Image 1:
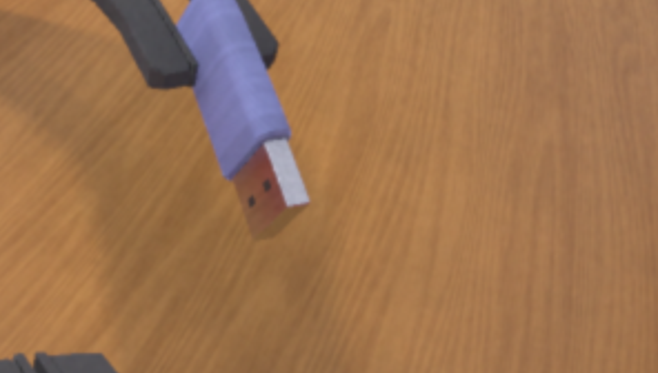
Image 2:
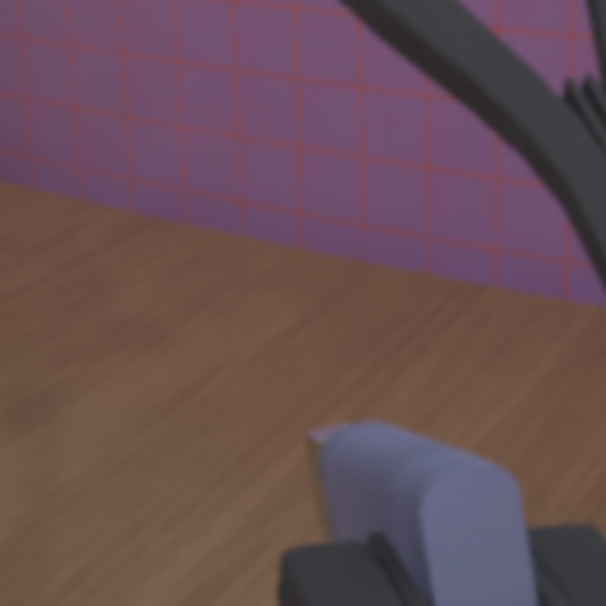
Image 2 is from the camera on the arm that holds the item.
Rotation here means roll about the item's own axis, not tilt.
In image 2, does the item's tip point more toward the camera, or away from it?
away
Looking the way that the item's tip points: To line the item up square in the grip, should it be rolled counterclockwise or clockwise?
clockwise
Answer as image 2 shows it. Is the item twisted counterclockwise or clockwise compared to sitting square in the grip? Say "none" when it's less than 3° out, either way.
counterclockwise
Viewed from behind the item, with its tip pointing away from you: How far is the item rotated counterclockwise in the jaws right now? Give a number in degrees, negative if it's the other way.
11
